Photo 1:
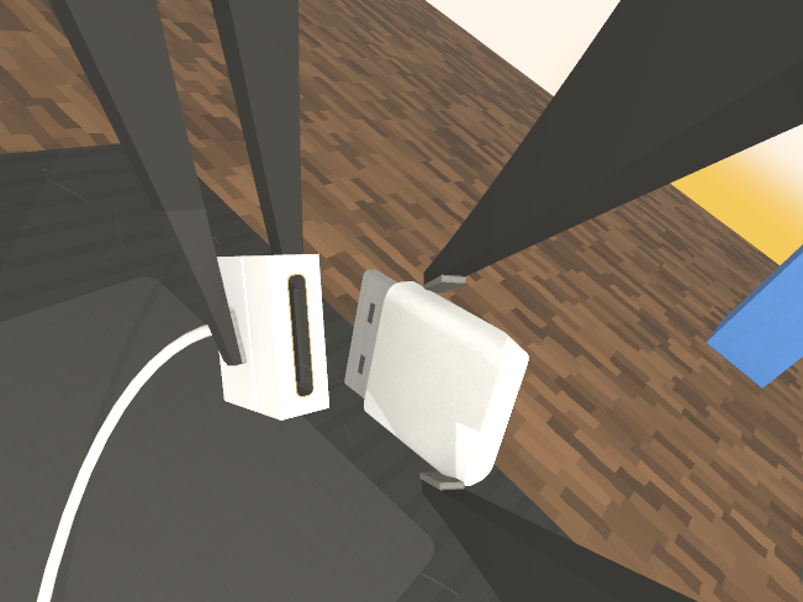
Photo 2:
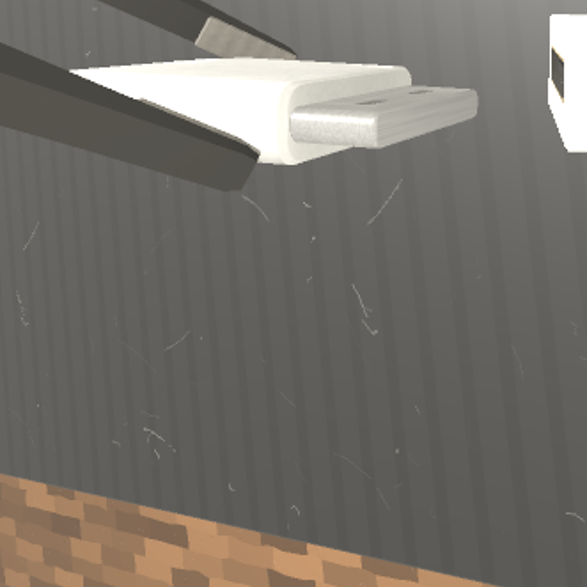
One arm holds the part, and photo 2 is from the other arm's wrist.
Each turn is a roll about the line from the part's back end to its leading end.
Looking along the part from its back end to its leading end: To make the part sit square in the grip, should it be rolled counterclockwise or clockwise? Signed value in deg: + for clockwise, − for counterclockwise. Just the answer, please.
13

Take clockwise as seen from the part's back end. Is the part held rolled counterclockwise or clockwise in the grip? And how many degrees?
13° counterclockwise
